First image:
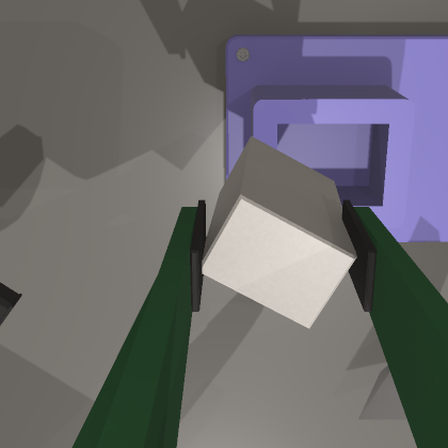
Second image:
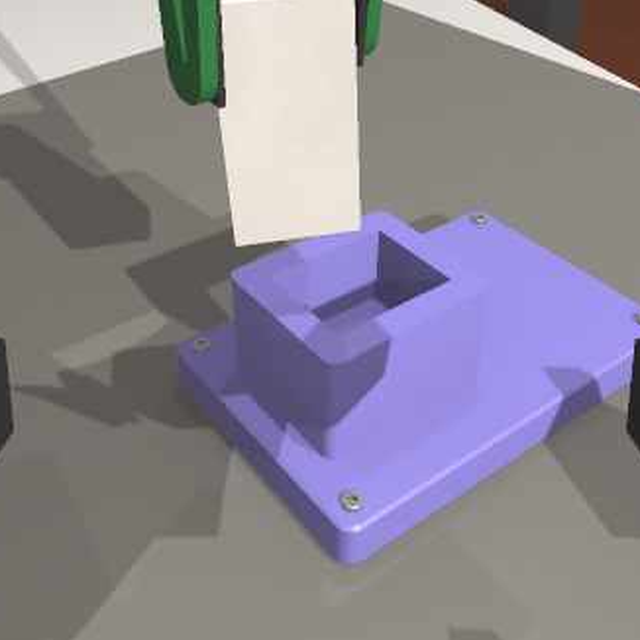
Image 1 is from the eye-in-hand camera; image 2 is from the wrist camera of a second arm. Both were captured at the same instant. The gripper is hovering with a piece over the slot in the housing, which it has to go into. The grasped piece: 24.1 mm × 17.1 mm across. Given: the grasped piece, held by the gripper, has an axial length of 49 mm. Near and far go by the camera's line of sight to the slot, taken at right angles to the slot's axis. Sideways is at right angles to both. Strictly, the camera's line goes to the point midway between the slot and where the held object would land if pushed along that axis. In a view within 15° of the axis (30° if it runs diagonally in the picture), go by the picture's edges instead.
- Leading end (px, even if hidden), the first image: (276, 186)
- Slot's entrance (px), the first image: (331, 166)
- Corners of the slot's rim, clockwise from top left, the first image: (277, 123), (389, 123), (382, 206), (275, 206)
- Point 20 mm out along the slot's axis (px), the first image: (342, 186)
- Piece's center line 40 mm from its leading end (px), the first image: (276, 246)
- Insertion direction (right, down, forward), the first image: [0.00, -0.33, 0.94]
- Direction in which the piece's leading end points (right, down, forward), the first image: [0.06, -0.32, 0.95]
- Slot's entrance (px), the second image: (360, 278)
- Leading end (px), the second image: (292, 215)
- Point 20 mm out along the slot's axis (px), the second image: (363, 202)
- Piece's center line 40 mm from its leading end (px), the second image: (278, 27)
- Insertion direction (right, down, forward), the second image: [-0.01, 0.84, 0.54]
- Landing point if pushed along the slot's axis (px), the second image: (293, 305)
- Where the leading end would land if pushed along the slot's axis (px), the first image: (271, 162)

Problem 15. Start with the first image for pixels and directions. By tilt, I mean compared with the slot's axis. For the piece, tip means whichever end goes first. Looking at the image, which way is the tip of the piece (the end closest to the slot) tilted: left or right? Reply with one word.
right

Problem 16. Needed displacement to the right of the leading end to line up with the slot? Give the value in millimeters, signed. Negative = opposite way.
15.9

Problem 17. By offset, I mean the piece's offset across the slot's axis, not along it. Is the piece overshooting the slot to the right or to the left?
left

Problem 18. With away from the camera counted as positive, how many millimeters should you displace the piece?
7.5 mm

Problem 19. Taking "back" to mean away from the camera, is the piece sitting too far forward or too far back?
too far forward

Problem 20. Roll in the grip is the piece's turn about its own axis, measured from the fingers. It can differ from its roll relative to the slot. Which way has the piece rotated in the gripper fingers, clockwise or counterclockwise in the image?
Clockwise

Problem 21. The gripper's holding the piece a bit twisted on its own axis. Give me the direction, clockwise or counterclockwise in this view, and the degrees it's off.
Clockwise, 28°

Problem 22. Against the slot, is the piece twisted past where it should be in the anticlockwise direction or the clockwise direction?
clockwise

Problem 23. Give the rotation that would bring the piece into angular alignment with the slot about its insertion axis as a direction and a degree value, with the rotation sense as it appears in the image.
anticlockwise 28 deg

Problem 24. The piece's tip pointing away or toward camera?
away

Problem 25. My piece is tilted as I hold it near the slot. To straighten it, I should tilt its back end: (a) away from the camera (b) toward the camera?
a

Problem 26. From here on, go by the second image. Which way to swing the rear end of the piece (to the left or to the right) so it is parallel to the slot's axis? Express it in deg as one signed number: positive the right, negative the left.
3

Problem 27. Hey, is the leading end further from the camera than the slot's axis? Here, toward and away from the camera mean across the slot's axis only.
No
